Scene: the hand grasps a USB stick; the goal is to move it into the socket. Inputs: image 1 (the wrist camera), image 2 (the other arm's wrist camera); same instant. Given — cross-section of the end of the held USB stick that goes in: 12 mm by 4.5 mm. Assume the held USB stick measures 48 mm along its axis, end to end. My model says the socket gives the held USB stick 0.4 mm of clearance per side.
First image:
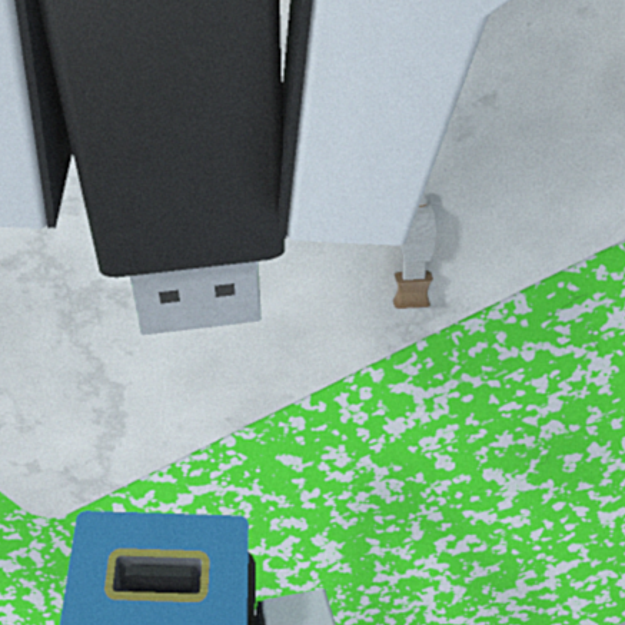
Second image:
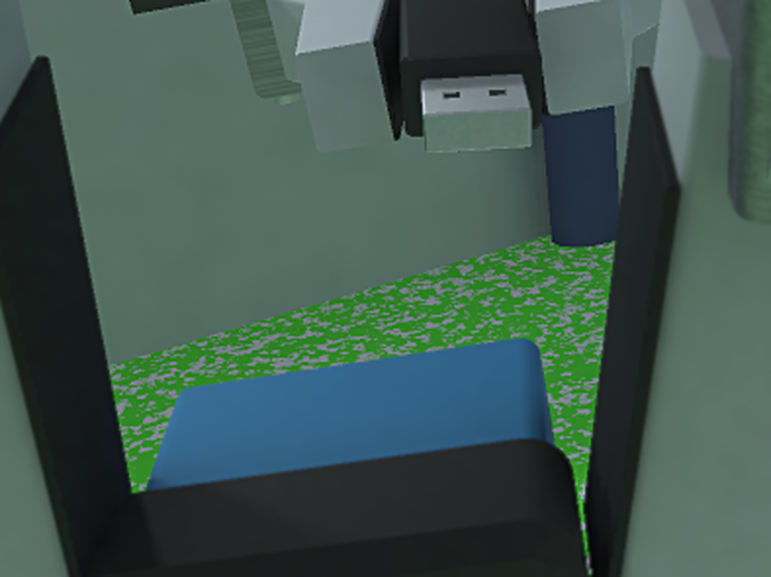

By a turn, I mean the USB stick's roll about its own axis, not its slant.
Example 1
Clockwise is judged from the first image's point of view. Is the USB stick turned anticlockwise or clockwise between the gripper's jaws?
anticlockwise

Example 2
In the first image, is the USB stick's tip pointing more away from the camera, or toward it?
away
